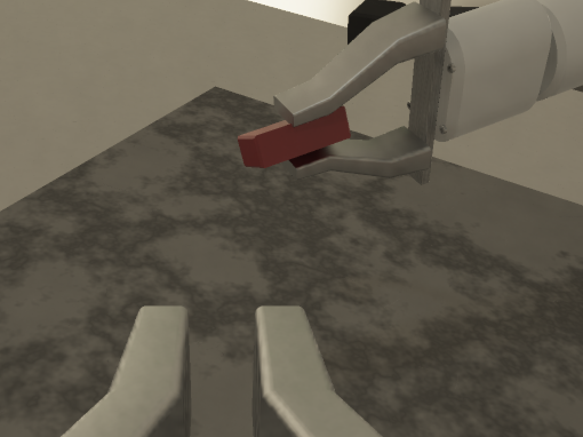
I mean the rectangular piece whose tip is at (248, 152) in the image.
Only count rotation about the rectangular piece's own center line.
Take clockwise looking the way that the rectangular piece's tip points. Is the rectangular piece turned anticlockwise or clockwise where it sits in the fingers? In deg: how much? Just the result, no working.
27° clockwise
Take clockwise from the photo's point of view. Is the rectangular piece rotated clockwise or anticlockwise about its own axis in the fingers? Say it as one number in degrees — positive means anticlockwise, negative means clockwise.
+27
